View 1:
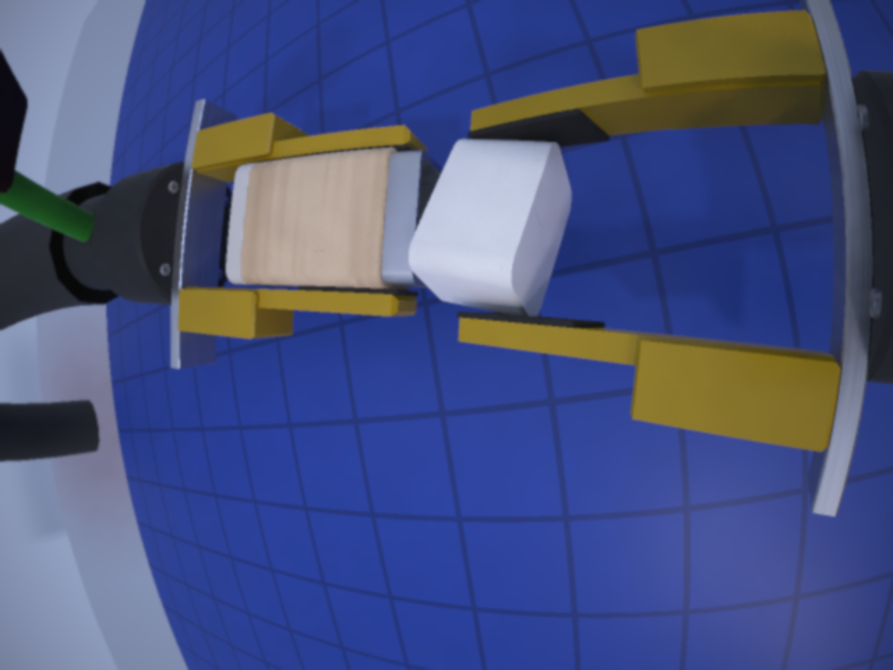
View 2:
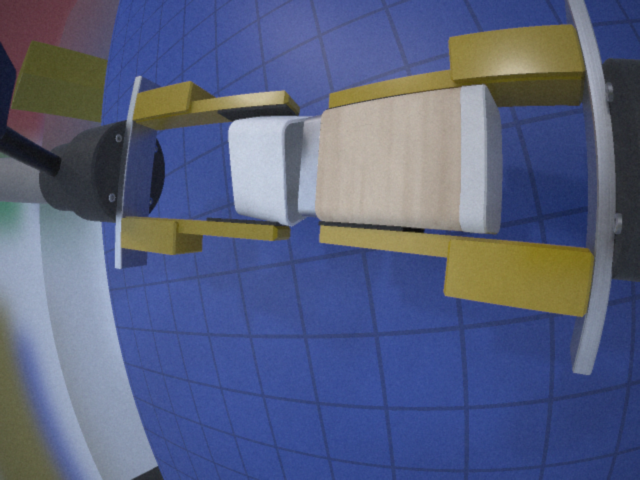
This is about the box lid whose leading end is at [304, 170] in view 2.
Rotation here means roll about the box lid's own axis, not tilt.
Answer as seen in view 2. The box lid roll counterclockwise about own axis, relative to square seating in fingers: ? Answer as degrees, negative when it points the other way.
22
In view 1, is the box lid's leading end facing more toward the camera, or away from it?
away
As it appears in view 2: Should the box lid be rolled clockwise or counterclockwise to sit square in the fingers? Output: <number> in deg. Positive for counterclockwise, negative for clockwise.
-22
